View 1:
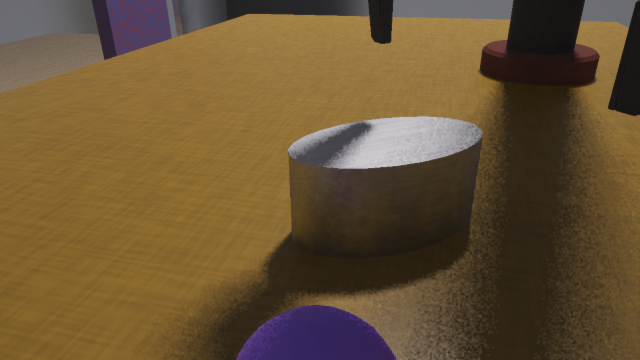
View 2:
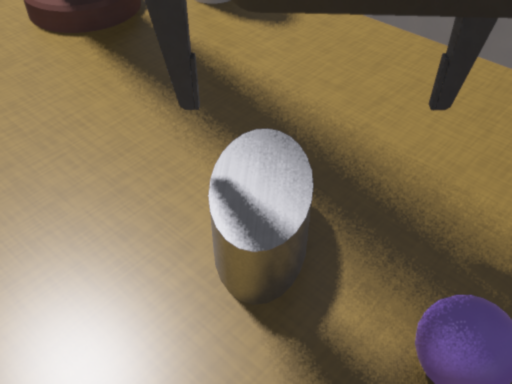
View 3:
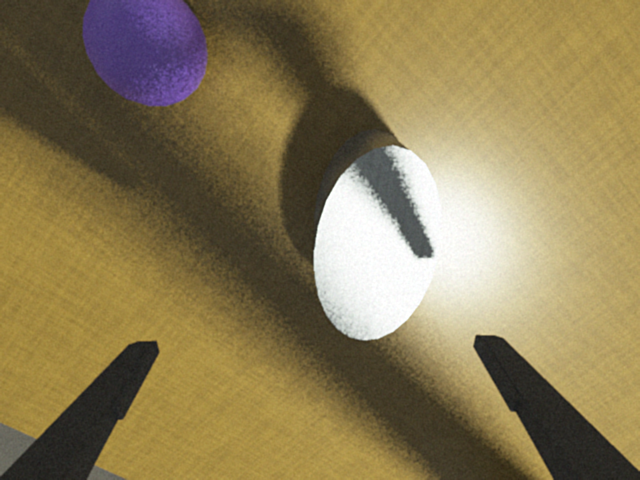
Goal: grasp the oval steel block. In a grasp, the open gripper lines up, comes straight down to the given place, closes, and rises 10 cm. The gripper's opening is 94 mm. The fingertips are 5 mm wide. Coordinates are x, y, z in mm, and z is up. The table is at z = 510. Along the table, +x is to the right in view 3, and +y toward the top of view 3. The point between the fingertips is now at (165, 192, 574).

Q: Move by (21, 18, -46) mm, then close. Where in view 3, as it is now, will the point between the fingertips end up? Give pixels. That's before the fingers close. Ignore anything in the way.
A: (368, 227)

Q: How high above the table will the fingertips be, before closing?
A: 17 mm

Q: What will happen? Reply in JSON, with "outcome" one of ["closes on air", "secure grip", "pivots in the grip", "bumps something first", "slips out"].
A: {"outcome": "secure grip"}

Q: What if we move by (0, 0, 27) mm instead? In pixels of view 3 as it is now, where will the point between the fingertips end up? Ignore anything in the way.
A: (318, 421)

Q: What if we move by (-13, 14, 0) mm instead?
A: (272, 303)
